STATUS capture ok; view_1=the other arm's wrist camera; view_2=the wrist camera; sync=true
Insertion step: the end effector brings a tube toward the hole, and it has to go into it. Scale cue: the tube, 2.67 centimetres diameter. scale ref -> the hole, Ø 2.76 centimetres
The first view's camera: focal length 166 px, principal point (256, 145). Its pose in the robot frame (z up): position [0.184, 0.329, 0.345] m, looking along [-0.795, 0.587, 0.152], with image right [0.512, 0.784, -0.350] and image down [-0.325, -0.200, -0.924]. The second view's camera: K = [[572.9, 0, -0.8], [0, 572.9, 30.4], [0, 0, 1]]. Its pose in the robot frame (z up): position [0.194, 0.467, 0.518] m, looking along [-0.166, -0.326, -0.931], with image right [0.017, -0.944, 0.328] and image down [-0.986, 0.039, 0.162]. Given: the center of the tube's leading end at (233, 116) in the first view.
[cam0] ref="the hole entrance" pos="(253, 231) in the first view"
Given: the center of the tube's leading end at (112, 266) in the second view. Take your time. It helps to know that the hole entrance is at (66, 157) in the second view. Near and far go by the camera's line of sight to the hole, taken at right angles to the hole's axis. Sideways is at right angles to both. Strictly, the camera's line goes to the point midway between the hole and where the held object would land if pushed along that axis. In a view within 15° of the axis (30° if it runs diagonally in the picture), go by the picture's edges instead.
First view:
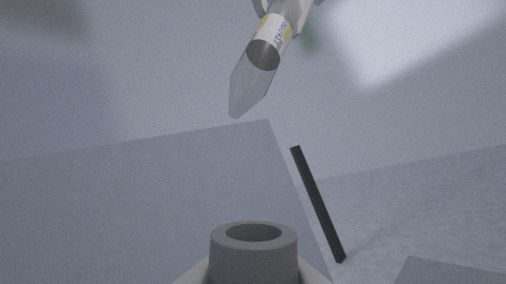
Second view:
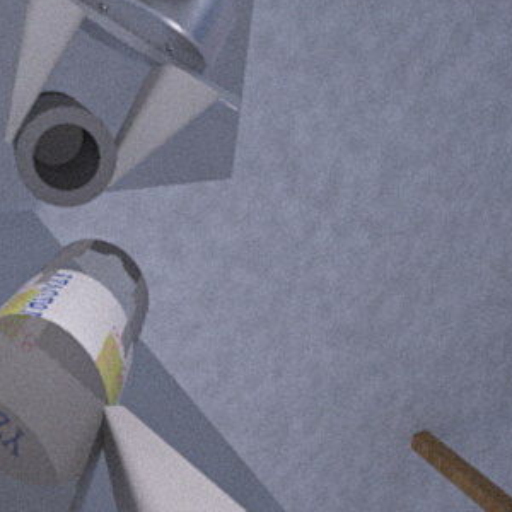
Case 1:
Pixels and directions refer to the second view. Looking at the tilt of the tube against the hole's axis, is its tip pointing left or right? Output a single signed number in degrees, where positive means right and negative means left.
16
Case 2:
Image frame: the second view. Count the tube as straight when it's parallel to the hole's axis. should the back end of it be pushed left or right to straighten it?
right
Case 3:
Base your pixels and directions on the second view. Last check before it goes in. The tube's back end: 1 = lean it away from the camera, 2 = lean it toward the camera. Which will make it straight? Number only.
1
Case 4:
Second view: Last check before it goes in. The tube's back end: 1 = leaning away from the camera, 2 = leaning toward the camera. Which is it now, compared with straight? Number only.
2
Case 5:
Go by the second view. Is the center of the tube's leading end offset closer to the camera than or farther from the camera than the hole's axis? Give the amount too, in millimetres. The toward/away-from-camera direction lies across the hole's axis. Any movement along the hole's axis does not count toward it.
18.7 mm farther
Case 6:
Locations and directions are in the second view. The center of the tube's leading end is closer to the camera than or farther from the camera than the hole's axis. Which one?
Farther
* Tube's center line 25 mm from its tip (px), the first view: (248, 85)
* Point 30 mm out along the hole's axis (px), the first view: (254, 169)
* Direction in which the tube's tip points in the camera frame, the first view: [-0.37, 0.88, -0.29]
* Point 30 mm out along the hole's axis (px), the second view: (77, 175)
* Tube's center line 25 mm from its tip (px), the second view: (94, 293)
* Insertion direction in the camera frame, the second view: [-0.01, 0.01, 1.00]
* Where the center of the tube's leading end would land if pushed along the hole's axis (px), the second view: (79, 202)
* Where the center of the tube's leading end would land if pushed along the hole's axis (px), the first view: (229, 223)
